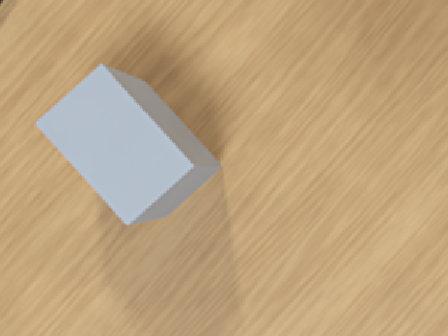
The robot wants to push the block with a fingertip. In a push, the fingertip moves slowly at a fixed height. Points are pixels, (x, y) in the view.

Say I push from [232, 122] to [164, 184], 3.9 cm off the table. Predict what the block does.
It slides, and turns clockwise by about 35° (seen from above).
